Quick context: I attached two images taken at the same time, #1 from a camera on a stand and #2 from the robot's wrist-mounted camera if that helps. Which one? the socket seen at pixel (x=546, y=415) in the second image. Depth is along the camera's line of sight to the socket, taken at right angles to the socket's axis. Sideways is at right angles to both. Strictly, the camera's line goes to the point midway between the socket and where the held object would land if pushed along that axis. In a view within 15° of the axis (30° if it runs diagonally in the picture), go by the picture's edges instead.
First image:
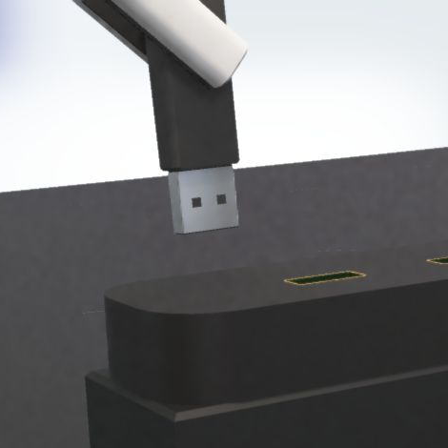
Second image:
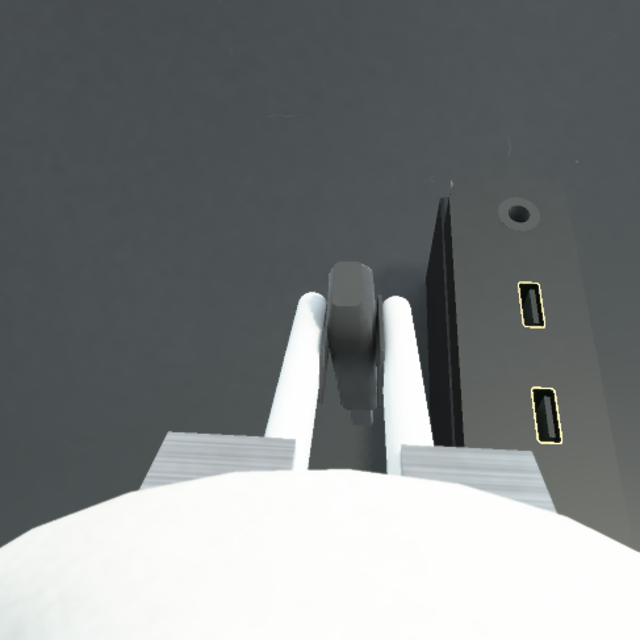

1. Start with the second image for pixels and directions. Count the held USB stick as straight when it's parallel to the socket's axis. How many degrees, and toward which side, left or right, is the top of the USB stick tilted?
4 degrees, left
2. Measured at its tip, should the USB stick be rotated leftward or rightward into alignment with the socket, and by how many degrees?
Leftward, 4°
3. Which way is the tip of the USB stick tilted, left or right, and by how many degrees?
Right, 4 degrees
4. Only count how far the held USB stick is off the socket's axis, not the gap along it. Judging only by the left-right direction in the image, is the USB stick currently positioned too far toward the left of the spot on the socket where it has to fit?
Yes
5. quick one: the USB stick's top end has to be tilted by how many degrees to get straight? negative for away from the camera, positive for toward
-3°
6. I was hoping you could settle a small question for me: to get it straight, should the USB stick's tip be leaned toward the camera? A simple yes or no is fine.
Yes
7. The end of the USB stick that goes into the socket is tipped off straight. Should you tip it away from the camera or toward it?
toward
